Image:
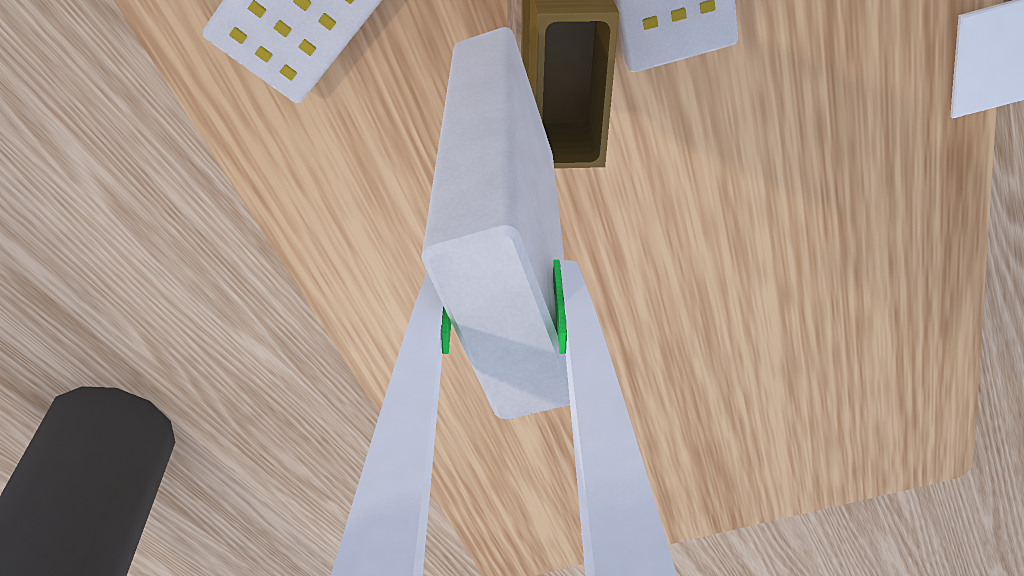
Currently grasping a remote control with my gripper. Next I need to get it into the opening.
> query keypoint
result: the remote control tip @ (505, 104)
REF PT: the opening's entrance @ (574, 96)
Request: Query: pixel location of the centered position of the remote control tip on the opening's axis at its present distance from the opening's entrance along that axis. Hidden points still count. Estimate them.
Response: (575, 101)

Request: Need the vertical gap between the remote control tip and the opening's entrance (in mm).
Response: 3.5 mm

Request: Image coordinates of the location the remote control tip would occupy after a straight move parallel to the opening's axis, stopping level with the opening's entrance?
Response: (504, 98)

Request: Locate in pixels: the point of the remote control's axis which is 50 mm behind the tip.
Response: (505, 195)

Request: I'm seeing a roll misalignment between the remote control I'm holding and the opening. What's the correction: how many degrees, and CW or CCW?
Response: 18° CW

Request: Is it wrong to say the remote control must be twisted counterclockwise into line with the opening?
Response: Yes

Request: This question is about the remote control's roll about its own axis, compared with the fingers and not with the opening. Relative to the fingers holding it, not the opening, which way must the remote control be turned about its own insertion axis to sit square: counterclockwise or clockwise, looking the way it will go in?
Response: Clockwise

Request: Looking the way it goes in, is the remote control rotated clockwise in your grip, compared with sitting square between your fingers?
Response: No

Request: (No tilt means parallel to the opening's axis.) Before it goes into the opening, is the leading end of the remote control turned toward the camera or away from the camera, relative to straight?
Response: away

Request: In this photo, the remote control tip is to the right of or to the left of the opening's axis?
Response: Left

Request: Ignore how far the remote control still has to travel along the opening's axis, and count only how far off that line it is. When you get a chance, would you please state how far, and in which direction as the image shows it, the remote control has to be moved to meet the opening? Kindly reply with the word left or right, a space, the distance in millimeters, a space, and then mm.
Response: right 18.6 mm

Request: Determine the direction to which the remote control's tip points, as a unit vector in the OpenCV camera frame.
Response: [0.00, -0.59, 0.81]
